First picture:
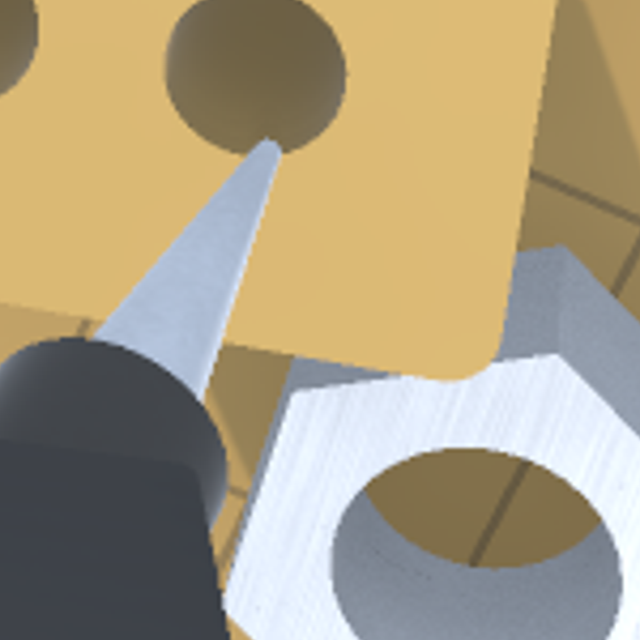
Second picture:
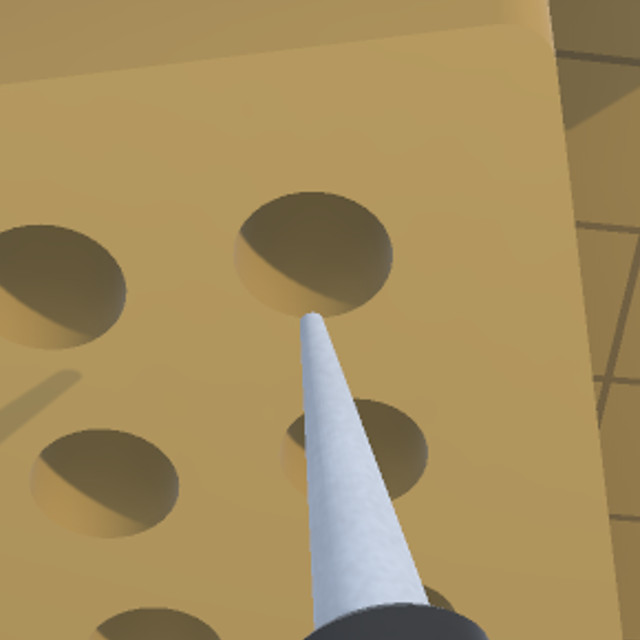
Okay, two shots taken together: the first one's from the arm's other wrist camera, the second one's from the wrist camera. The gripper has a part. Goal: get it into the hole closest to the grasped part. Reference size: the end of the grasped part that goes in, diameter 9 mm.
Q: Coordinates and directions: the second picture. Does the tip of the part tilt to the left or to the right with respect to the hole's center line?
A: left
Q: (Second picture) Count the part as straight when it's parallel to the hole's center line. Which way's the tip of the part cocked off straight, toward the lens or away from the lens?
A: Toward
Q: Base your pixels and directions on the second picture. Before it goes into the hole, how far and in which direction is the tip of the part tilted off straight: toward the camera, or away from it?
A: 7° toward the camera
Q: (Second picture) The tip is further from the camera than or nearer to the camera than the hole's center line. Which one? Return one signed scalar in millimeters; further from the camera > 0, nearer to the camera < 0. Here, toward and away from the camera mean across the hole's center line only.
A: -2.6
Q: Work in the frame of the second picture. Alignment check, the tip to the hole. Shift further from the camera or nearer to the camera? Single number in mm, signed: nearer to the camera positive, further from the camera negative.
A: -2.6
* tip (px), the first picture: (268, 151)
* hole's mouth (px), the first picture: (254, 72)
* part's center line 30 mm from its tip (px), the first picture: (124, 408)
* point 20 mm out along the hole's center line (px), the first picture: (214, 189)
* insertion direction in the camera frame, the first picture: [0.20, -0.31, 0.93]
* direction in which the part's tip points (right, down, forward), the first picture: [0.35, -0.41, 0.84]
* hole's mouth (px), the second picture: (313, 256)
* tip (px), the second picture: (311, 320)
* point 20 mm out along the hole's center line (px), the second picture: (309, 414)
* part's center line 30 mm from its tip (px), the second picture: (374, 627)
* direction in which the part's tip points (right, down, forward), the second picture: [-0.21, -0.68, 0.70]
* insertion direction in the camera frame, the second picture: [-0.06, -0.60, 0.80]
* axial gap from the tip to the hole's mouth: 11.8 mm
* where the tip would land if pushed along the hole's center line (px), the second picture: (313, 231)
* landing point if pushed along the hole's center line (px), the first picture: (289, 83)
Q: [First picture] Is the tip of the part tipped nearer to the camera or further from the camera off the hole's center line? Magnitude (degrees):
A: nearer, 9°
